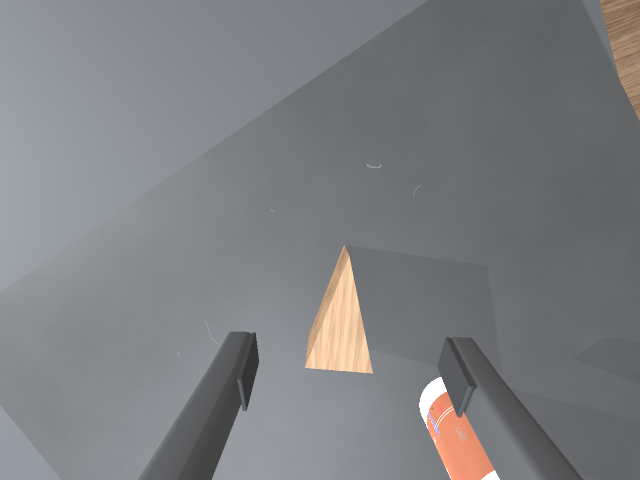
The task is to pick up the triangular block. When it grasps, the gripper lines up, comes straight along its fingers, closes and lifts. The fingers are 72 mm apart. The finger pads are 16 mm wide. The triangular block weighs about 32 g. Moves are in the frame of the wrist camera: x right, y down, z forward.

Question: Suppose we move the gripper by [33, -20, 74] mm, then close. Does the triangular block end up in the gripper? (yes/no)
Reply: no
